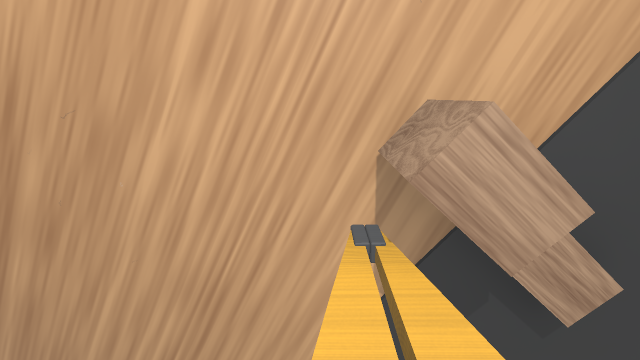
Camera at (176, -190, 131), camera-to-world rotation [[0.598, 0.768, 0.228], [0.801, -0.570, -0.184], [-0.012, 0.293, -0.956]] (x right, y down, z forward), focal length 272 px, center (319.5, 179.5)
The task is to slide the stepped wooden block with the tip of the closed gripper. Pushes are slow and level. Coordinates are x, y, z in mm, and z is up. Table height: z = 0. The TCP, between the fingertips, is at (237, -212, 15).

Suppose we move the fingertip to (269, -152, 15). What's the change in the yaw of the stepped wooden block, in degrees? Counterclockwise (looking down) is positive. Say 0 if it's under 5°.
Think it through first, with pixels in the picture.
The push goes from (364, 233) to (511, 214).
In the picture, it goes mostly right.
The center of mass is at (490, 205). Projected to the push's height, it's at (485, 201).
The push's line passes below the center of mass.
Pushing right, below the center of mass, turns it counterclockwise.
Answer: 22

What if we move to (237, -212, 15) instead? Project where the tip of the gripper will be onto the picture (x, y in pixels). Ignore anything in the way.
(363, 234)

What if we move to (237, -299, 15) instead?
(226, 321)
